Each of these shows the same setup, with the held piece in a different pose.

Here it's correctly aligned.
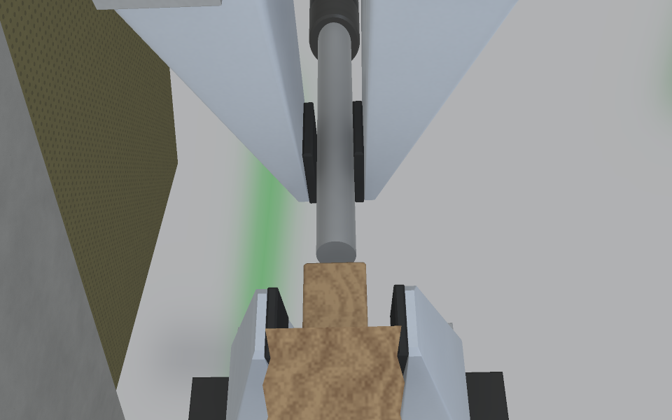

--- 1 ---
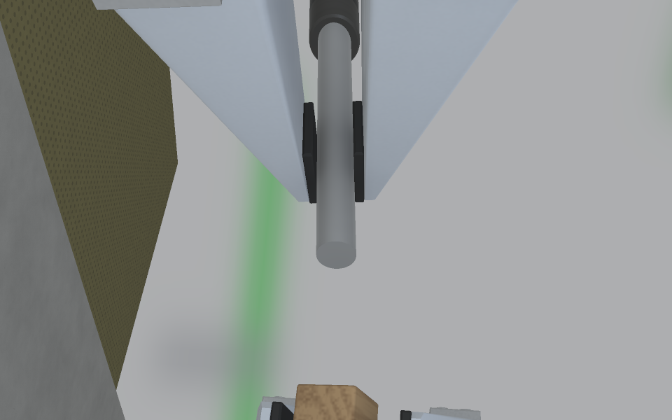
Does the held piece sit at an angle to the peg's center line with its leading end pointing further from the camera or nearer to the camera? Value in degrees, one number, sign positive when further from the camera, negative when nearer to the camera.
0
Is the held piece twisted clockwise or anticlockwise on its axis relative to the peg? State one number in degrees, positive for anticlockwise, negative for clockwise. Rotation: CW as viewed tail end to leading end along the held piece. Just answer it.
15
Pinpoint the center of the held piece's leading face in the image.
(339, 394)
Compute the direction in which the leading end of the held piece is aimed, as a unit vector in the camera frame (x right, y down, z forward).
[0.08, -0.89, 0.46]

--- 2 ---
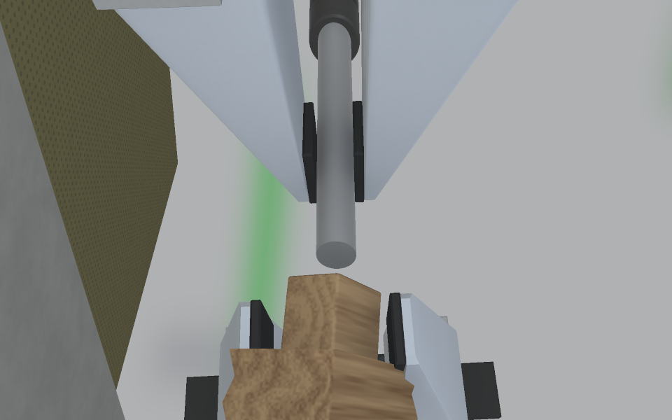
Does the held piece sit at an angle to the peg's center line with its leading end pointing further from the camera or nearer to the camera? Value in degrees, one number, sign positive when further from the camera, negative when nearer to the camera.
-8
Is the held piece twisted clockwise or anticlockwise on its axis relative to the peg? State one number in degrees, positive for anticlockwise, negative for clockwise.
28
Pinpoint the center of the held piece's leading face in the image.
(336, 284)
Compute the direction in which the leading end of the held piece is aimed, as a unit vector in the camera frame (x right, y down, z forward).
[0.07, -0.94, 0.33]

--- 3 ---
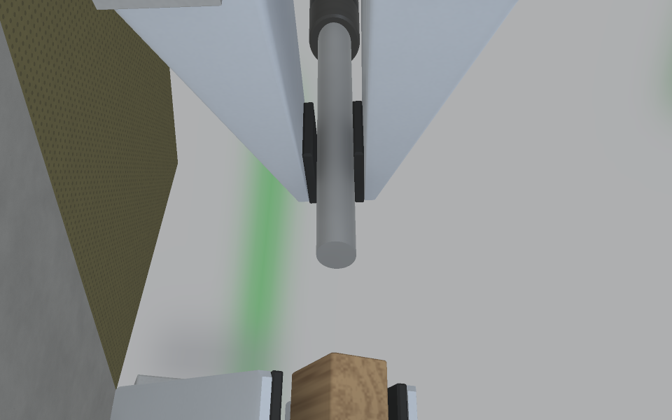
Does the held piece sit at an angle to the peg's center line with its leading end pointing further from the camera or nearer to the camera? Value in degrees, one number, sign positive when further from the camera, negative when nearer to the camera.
1
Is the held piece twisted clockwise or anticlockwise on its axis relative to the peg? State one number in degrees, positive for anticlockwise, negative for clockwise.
-30
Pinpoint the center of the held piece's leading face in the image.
(337, 367)
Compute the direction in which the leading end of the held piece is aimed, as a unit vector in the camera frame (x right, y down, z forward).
[0.01, -0.88, 0.48]

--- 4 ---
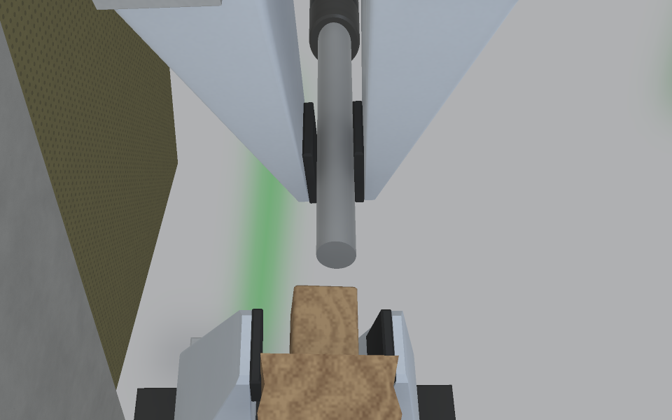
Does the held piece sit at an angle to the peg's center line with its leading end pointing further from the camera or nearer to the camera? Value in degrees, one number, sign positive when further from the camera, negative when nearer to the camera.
1
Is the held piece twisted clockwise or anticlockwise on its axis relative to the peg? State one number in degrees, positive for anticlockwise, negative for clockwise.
-8
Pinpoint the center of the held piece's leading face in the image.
(322, 301)
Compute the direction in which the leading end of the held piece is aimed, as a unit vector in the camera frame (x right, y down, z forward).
[-0.01, -0.88, 0.47]

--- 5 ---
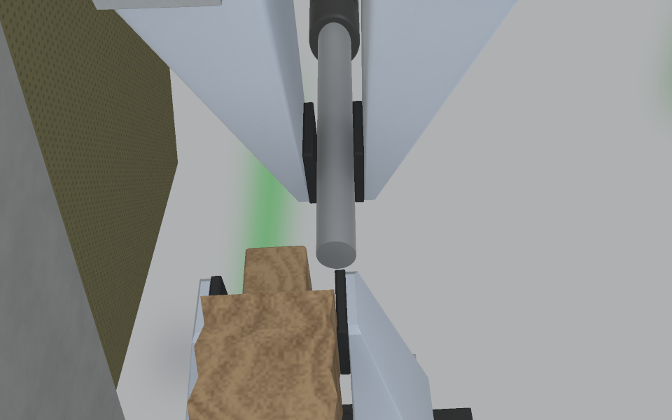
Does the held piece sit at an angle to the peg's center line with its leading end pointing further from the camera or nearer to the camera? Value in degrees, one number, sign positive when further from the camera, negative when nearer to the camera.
11
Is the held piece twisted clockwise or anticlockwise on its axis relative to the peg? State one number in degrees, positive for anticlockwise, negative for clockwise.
0
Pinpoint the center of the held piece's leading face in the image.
(280, 270)
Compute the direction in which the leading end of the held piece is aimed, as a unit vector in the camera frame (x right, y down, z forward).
[-0.03, -0.79, 0.62]

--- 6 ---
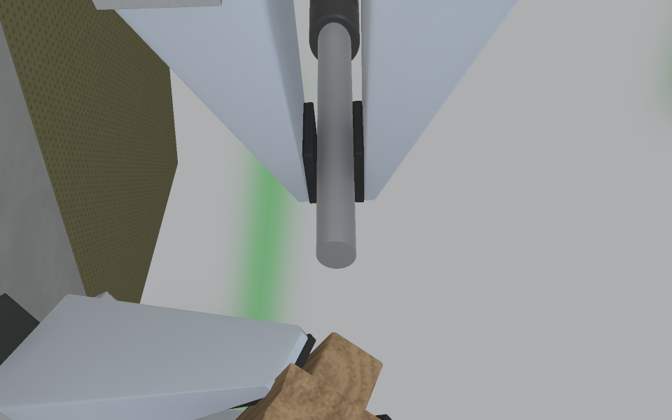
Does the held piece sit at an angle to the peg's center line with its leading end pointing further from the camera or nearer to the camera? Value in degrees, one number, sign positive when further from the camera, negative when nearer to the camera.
20
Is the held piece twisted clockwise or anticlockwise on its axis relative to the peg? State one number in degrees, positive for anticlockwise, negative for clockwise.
-25
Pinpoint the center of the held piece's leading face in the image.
(339, 364)
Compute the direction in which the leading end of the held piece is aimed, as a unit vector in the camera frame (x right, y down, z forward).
[0.36, -0.63, 0.69]
